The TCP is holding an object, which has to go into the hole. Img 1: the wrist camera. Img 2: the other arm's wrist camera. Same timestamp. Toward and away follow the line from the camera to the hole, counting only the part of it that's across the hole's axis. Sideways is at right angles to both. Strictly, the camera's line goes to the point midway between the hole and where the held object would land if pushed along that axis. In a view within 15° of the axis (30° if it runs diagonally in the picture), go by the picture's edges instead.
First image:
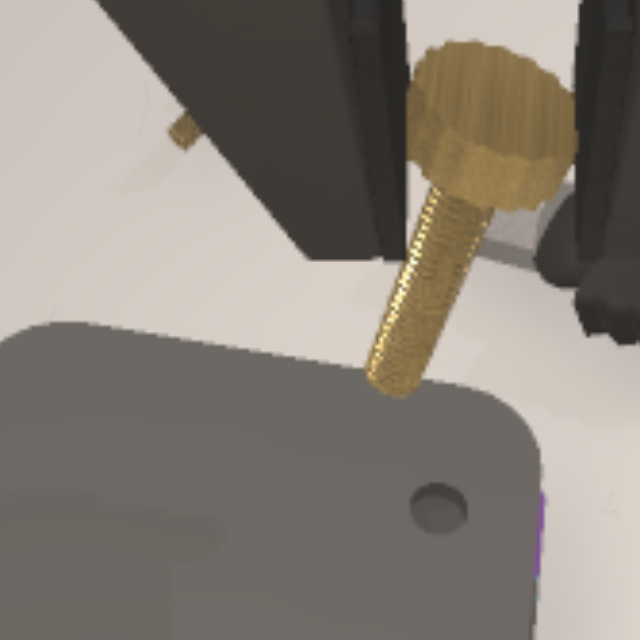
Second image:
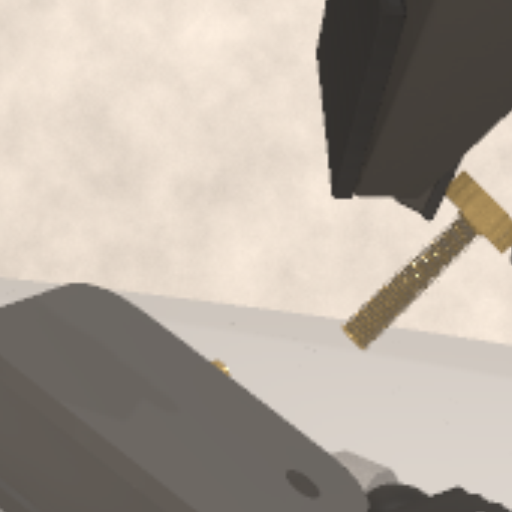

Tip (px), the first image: [392, 375]
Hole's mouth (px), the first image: [438, 508]
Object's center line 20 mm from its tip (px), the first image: [452, 224]
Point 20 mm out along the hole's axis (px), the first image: [460, 420]
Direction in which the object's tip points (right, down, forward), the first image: [-0.31, 0.52, 0.79]
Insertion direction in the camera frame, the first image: [-0.14, 0.42, 0.90]
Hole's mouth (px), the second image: [303, 484]
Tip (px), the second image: [352, 338]
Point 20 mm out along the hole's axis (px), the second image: [367, 398]
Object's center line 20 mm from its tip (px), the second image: [438, 255]
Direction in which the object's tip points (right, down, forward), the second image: [-0.66, 0.65, 0.38]
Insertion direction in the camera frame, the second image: [-0.48, 0.72, 0.50]
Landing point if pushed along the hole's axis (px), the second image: [266, 457]
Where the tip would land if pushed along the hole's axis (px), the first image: [373, 504]

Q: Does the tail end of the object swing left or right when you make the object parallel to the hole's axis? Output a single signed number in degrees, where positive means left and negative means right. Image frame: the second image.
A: 10

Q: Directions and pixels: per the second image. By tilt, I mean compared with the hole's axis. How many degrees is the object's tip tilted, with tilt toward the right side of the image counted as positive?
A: -10°

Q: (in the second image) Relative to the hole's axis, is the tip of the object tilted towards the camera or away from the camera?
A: Towards

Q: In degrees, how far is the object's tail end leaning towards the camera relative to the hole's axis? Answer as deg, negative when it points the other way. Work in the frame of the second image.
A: -9

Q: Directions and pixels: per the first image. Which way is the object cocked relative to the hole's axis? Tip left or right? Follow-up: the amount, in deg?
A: 9° left
